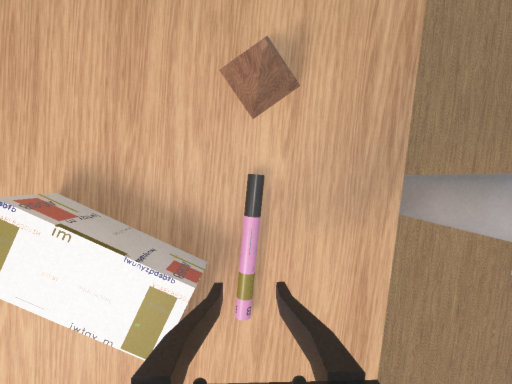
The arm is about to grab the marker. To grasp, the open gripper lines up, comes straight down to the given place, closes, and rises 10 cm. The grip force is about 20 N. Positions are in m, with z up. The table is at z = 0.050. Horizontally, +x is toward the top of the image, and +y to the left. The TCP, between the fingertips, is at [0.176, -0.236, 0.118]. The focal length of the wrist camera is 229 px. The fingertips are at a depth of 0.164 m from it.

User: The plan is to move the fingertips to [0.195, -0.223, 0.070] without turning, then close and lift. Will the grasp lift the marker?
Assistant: No

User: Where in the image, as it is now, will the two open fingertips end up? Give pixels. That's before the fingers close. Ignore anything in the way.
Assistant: [214, 245] and [255, 245]

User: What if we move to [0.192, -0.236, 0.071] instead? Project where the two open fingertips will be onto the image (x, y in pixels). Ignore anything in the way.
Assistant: [228, 249] and [270, 248]

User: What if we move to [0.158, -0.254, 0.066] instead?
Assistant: [248, 282] and [288, 281]
